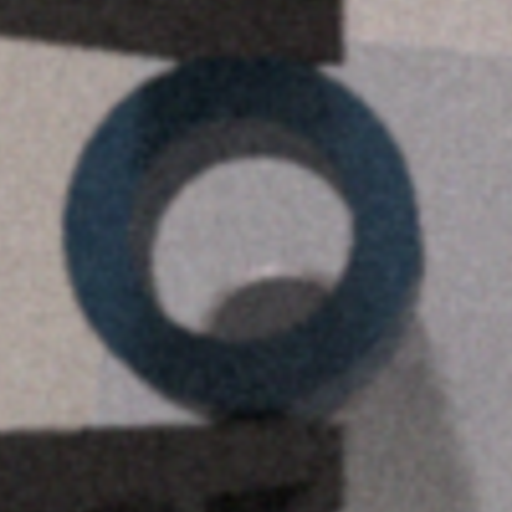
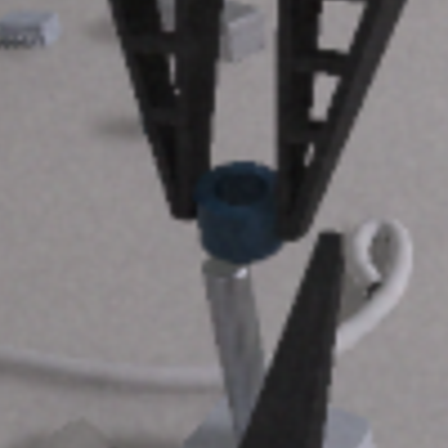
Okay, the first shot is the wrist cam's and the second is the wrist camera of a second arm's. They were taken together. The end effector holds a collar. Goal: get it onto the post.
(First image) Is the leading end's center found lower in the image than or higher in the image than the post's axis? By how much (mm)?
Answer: 4.4 mm higher

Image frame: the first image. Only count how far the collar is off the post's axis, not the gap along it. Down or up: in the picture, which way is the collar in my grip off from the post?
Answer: up

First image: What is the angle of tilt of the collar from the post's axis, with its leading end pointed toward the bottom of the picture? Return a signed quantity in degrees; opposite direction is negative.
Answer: 6.2

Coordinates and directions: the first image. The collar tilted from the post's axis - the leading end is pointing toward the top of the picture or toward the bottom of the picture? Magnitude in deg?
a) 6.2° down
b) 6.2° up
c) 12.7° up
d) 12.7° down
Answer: a

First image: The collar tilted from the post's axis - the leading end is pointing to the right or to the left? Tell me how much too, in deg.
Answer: 2.1° left

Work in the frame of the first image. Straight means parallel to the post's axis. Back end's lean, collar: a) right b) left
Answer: a

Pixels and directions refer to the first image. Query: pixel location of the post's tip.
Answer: (282, 355)

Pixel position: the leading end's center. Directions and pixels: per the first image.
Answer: (257, 261)

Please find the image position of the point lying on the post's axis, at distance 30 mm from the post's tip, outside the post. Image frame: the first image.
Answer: (206, 357)

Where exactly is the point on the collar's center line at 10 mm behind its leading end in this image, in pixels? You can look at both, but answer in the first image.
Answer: (240, 231)

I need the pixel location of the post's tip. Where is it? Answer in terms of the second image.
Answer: (225, 263)

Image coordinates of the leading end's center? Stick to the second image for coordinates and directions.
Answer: (243, 235)

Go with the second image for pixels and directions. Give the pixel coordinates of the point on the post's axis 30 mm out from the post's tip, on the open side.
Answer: (202, 122)

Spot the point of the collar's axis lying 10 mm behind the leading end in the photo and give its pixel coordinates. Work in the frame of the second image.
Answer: (240, 191)

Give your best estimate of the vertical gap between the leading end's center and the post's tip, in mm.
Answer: 7.1

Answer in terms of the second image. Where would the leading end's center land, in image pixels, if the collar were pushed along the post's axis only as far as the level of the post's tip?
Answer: (247, 266)

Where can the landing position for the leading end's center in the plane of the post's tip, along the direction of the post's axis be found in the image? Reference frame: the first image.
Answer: (272, 264)
